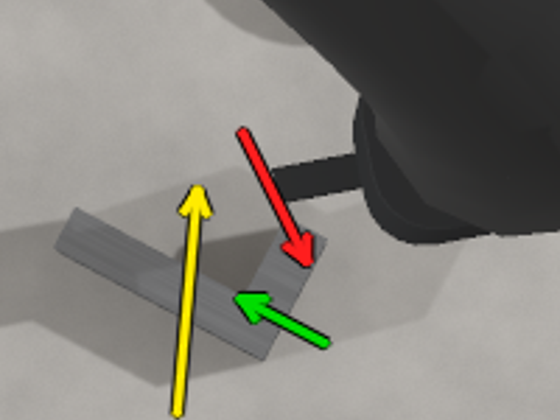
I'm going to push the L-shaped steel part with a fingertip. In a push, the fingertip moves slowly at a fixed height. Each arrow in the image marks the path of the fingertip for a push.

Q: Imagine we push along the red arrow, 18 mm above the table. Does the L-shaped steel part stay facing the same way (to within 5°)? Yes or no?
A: No
